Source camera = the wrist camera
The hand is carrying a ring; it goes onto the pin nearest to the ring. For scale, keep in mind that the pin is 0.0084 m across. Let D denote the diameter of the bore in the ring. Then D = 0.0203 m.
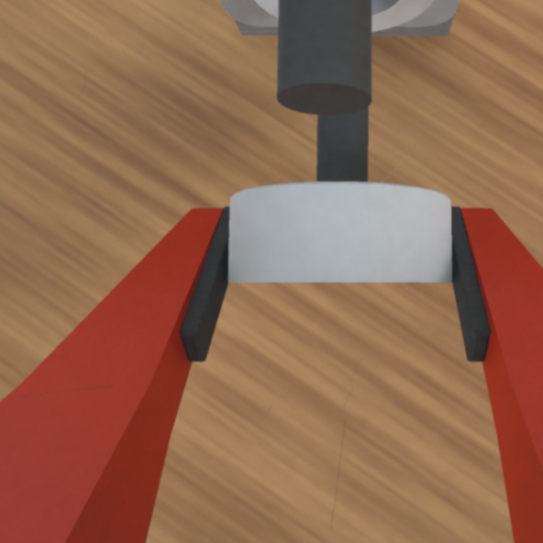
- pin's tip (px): (342, 183)
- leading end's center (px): (341, 201)
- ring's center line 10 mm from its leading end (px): (341, 269)
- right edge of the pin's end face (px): (368, 183)
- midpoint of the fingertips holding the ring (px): (342, 219)
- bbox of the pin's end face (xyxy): [316, 178, 368, 187]
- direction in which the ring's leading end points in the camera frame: [0.00, -0.99, 0.10]
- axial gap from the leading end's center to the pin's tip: 3.9 mm
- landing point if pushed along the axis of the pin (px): (341, 175)
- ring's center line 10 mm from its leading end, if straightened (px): (340, 269)

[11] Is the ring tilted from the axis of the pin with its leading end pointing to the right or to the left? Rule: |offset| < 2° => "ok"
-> ok

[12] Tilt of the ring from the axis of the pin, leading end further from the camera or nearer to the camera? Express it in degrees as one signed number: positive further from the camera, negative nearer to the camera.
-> 0

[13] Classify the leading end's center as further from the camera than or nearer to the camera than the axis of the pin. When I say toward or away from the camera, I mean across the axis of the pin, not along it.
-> nearer

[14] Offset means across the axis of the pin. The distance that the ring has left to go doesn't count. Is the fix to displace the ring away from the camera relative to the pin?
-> Yes
